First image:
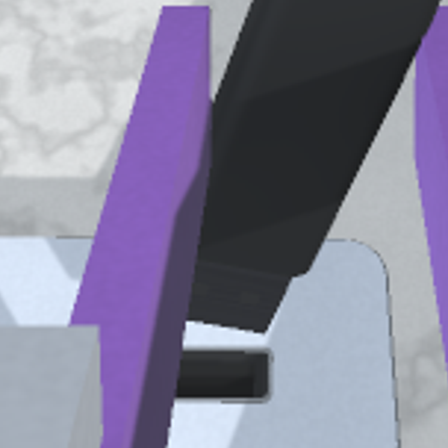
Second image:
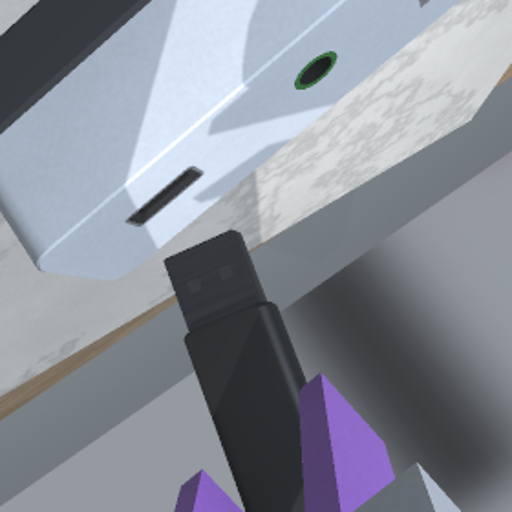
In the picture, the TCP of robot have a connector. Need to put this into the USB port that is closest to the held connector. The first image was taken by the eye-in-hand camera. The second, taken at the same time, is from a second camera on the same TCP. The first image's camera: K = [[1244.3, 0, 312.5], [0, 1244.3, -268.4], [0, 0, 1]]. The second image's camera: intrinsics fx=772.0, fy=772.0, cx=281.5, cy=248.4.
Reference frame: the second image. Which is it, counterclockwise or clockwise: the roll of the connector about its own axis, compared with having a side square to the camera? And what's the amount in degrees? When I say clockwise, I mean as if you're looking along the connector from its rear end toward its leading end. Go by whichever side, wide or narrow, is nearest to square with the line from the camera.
counterclockwise, 16 degrees
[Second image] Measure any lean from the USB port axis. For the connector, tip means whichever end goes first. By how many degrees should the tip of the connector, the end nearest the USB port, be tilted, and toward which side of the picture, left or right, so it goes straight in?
15° to the left
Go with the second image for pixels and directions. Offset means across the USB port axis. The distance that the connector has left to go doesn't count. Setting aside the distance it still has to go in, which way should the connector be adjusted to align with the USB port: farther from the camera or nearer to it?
Nearer
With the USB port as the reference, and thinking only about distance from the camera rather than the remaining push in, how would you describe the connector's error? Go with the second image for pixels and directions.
Further from the camera than the target
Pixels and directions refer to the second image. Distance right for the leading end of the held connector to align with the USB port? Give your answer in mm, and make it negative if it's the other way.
-0.3
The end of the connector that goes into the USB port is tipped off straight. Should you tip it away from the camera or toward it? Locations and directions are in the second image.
away
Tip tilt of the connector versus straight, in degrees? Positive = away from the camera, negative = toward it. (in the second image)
-5°
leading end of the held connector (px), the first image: (211, 305)
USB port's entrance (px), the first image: (209, 374)
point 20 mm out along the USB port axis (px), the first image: (206, 261)
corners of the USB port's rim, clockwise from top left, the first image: (152, 351), (268, 351), (267, 397), (147, 397)
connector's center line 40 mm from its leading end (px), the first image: (326, 43)
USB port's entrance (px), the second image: (165, 196)
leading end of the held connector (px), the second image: (202, 245)
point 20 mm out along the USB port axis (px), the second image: (238, 300)
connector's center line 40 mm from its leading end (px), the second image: (297, 499)
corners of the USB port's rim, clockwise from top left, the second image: (127, 220), (189, 167), (202, 174), (141, 224)
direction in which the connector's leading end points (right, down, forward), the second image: [-0.36, -0.92, 0.18]
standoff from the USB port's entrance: 9.1 mm
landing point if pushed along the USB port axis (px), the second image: (169, 200)
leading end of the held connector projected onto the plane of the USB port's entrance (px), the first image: (212, 355)
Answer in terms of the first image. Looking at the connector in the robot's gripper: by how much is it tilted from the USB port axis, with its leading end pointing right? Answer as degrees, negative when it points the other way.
-15
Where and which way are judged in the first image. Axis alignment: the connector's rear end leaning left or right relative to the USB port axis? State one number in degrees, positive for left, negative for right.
-15
